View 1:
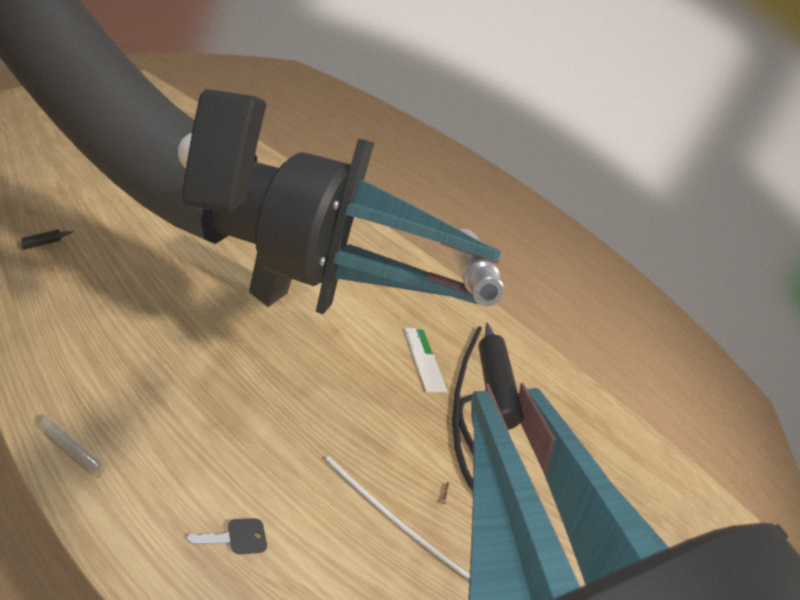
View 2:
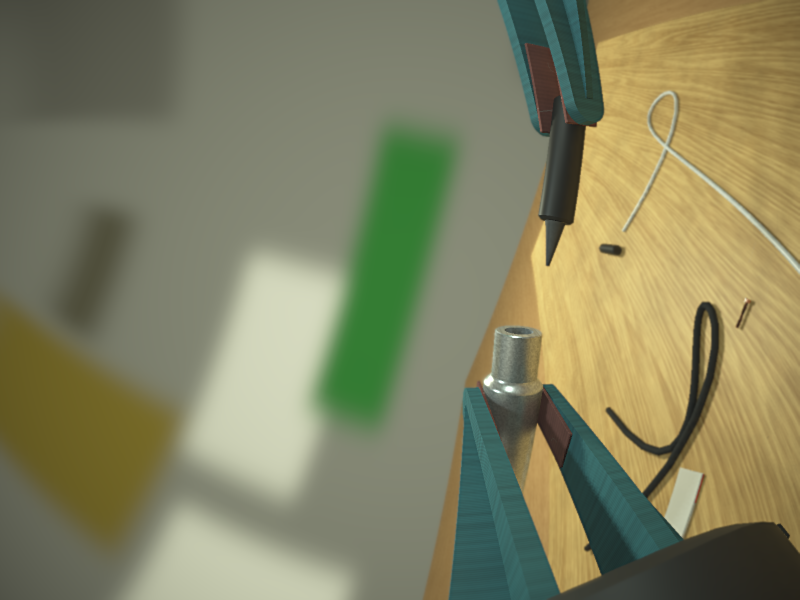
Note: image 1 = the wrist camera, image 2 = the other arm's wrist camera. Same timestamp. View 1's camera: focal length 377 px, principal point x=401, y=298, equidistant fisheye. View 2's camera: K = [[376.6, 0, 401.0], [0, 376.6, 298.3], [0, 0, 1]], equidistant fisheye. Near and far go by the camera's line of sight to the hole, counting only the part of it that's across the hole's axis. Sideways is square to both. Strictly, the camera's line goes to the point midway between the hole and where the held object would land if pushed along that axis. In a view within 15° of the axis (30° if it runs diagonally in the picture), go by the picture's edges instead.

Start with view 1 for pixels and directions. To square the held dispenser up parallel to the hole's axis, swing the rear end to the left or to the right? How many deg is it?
right, 6 degrees
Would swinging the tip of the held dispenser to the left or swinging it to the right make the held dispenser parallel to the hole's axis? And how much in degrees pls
left, 6 degrees
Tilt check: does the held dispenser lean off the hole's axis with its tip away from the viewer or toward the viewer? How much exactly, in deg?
toward, 7 degrees
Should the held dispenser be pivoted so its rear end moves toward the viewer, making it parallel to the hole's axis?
yes
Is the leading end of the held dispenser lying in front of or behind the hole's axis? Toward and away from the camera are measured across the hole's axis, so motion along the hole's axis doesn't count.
behind
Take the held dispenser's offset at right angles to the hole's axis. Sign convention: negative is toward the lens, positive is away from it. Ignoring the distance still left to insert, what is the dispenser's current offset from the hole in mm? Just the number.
4
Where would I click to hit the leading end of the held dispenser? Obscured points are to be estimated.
x=487, y=323
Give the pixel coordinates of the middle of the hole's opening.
x=488, y=292
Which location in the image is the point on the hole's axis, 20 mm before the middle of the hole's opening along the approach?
x=496, y=308
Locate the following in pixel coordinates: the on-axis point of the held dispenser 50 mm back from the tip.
x=503, y=400
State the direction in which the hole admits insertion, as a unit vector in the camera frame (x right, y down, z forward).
[0.02, -0.41, 0.91]
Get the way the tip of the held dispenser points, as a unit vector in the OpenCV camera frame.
[0.05, -0.54, 0.84]
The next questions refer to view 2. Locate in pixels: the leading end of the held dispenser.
x=547, y=266
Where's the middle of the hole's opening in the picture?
x=518, y=330
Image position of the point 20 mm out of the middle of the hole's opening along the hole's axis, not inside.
x=523, y=273
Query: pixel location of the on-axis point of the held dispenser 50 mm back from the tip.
x=568, y=126
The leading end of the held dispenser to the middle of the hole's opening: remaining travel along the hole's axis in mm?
23 mm
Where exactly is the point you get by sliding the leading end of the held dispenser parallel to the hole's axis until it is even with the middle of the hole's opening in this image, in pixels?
x=541, y=332
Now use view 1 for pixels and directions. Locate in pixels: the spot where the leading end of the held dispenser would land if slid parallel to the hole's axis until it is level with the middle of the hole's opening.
x=479, y=303
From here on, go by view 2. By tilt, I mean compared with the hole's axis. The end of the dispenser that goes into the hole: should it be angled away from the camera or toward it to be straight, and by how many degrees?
Away from the camera, 4°
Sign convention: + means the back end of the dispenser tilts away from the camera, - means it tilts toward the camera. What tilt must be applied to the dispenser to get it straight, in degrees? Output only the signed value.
-4
